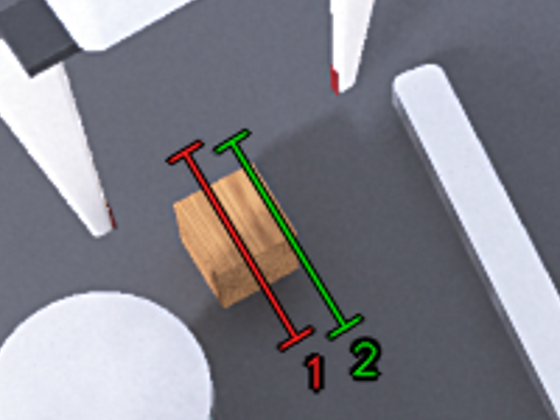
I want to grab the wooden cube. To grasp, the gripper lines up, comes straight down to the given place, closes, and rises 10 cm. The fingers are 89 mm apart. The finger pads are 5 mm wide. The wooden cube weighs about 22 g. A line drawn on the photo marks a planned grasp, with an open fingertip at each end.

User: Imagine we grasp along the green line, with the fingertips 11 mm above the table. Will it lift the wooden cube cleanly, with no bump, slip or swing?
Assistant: No.
